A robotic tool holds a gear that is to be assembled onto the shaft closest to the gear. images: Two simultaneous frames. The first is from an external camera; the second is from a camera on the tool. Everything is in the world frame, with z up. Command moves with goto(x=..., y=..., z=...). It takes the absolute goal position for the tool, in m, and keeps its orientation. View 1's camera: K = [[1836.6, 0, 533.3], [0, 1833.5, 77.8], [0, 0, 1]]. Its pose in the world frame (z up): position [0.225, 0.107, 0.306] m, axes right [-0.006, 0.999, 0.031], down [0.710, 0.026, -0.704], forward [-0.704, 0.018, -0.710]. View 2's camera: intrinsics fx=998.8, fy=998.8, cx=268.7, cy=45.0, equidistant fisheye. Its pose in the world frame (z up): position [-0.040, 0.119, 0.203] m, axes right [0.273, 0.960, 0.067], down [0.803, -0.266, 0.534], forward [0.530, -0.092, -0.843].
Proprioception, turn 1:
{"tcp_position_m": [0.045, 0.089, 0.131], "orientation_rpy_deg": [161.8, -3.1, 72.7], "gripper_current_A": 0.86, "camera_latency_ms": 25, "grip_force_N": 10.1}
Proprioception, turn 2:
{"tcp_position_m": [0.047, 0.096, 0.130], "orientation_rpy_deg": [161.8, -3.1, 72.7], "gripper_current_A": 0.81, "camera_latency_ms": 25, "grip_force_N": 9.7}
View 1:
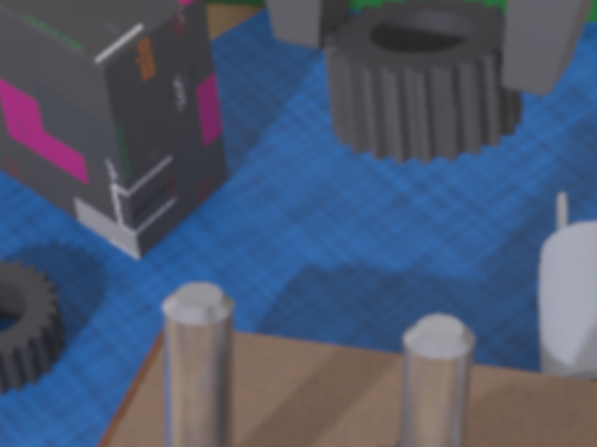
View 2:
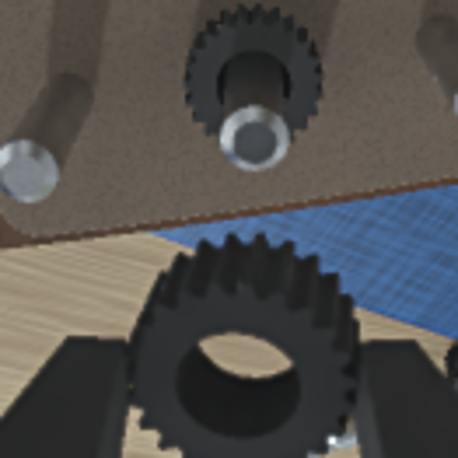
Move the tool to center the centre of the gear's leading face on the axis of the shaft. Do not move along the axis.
goto(x=0.038, y=0.099, z=0.127)
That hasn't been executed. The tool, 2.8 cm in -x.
goto(x=0.019, y=0.096, z=0.130)
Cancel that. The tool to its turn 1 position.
goto(x=0.045, y=0.089, z=0.131)
